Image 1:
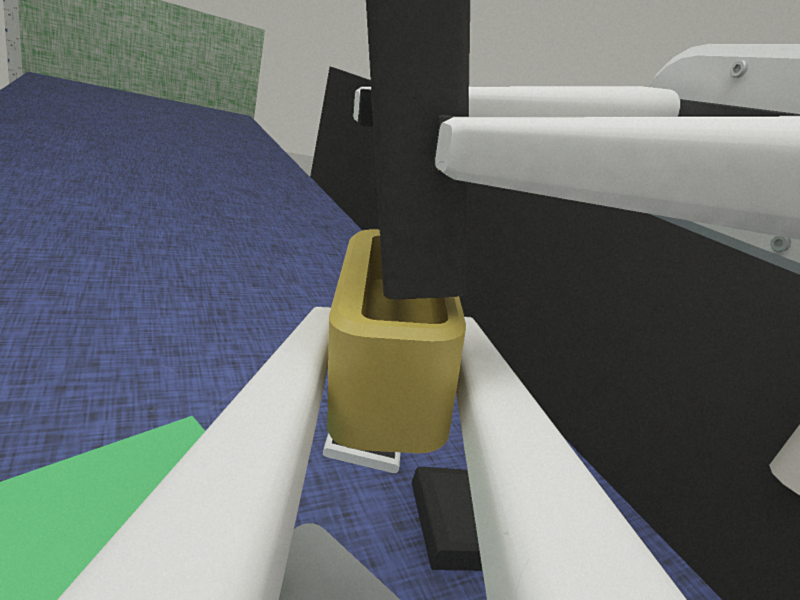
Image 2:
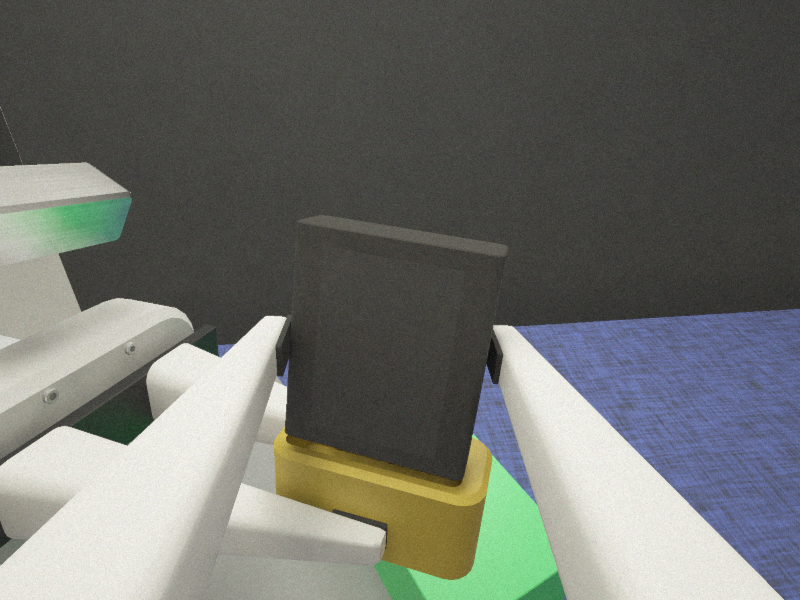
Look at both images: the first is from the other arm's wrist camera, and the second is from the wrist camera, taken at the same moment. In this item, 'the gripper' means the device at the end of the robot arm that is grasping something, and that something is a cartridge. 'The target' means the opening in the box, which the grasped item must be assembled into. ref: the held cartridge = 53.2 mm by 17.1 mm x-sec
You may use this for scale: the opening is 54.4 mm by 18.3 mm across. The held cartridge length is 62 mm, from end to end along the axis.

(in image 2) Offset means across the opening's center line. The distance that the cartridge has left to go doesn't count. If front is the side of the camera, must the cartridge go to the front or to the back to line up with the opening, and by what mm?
To the back, 3.5 mm.
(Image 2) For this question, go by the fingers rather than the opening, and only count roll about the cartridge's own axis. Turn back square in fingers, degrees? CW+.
-16.5°
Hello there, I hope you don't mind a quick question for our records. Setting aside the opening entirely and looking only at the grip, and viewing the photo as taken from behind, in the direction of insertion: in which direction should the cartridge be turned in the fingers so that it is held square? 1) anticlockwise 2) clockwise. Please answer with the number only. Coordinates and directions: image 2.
1
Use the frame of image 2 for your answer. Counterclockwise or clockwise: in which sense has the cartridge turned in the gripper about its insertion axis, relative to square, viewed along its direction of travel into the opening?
Clockwise
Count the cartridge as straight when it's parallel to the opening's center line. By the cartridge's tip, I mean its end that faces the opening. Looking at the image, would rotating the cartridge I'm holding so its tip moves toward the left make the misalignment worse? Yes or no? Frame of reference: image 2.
Yes
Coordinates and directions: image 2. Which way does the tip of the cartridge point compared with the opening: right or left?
Left
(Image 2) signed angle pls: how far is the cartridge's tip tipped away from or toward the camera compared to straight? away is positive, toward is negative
-6.3°
